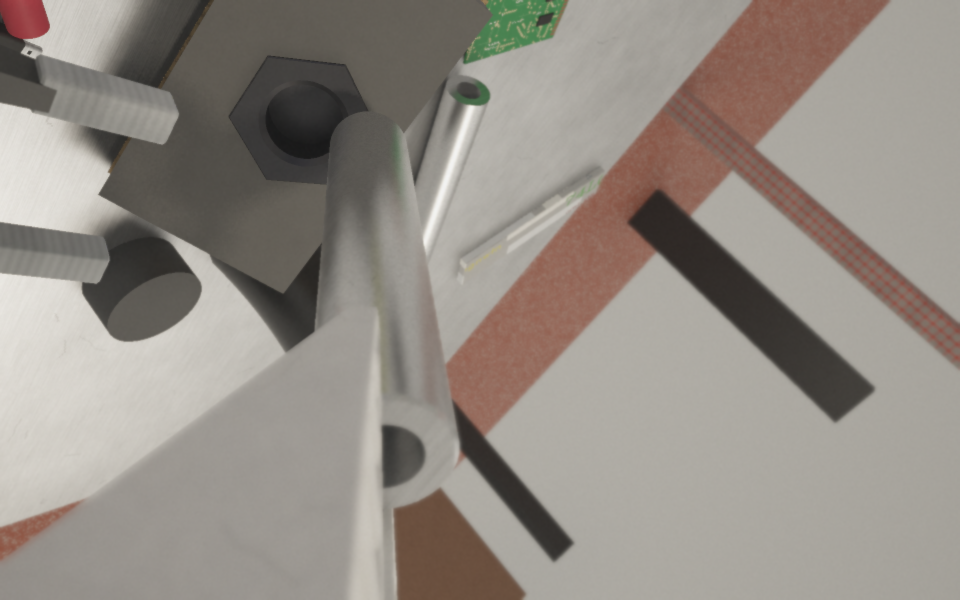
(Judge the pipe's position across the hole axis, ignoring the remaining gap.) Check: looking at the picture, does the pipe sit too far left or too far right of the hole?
Too far right
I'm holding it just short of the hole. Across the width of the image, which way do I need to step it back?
To the left.
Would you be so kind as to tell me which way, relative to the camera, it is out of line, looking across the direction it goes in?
Toward the camera
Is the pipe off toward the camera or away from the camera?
toward the camera
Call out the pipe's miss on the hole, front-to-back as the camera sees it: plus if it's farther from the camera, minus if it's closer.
-4.9 mm
